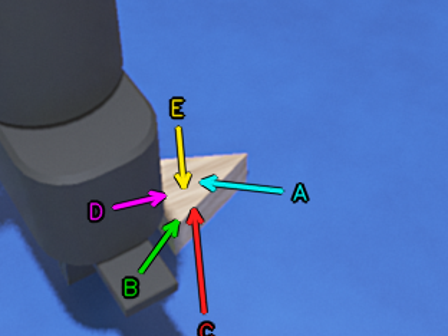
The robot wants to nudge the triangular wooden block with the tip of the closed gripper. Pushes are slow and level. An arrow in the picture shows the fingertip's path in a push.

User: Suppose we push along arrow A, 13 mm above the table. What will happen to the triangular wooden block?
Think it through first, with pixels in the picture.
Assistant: The push goes from (281, 191) to (202, 182).
In the picture, it goes mostly left.
The center of mass is at (185, 194).
The push's line passes above the center of mass.
Pushing left, above the center of mass, turns it counterclockwise.
Answer: It slides, and turns counterclockwise by about 25° (seen from above).
